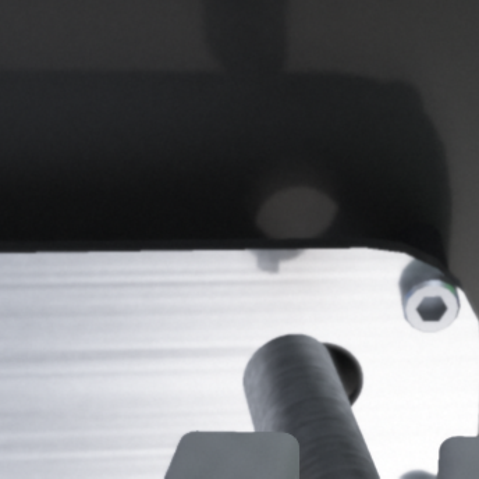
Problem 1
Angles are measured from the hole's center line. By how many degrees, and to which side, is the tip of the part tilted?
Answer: 13° to the left
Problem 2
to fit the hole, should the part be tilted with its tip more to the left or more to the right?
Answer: right
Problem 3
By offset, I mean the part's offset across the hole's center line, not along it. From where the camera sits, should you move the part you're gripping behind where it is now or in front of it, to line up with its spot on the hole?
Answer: Behind
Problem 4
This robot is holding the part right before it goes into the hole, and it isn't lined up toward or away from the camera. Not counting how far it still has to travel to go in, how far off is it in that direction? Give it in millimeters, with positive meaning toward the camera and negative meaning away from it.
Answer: +6.9 mm
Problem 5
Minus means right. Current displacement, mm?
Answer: 2.9 mm
